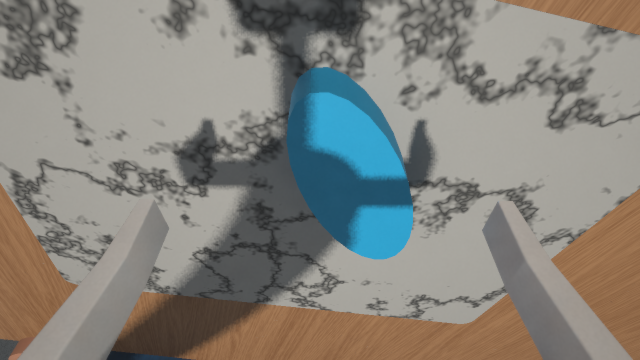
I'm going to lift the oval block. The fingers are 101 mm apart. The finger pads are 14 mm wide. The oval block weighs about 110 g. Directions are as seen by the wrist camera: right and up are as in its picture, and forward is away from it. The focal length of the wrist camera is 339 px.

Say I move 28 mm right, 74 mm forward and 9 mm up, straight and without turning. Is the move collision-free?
Yes
